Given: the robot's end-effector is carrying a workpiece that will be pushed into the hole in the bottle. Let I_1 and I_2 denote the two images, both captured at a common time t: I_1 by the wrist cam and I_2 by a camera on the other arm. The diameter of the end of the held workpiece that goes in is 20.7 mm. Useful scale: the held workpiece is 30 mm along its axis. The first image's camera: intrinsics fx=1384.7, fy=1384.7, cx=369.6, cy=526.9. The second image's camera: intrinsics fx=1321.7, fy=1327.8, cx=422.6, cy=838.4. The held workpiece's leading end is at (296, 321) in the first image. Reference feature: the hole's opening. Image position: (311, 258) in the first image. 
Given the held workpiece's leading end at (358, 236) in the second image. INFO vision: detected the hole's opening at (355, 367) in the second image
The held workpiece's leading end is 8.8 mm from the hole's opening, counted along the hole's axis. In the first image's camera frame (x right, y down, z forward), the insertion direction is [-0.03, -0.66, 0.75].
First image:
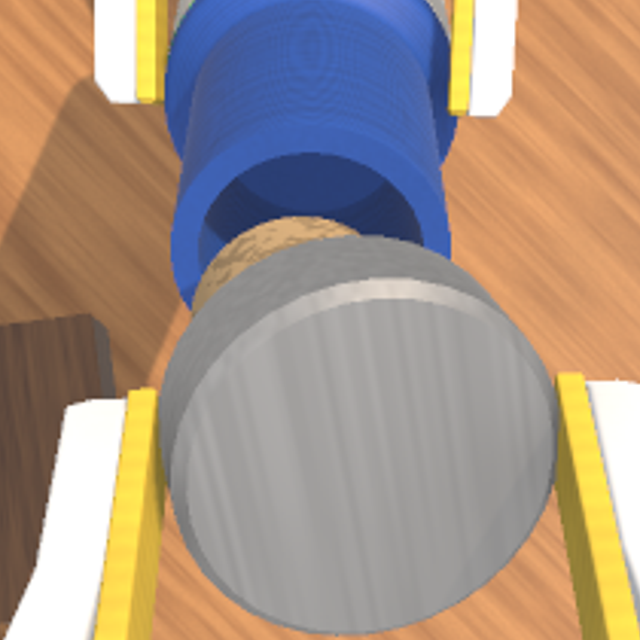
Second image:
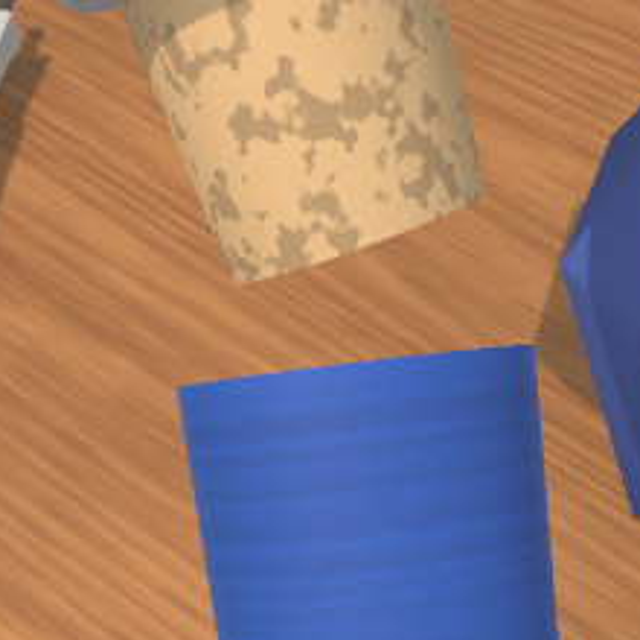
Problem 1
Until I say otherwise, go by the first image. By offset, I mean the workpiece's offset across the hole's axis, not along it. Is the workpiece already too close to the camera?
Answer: No
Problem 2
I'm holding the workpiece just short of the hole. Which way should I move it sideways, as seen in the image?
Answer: Right.
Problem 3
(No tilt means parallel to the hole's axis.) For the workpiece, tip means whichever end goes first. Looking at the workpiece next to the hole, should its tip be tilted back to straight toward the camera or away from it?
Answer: Its tip should be tilted back toward the camera.
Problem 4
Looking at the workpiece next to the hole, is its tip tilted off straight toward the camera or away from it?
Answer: Its tip is tilted off away from the camera.
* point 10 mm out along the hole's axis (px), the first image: (311, 315)
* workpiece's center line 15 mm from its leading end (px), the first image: (331, 390)
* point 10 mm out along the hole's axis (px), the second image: (337, 218)
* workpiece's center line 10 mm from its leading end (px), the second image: (310, 85)
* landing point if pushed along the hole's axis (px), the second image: (373, 365)
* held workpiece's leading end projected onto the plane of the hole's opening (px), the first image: (297, 270)
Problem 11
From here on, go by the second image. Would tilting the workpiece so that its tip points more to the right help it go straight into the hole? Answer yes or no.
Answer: no
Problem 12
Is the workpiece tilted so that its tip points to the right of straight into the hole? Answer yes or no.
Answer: yes
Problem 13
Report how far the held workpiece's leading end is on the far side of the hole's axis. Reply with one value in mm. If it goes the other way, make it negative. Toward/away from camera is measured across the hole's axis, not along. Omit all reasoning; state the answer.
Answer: 1.3
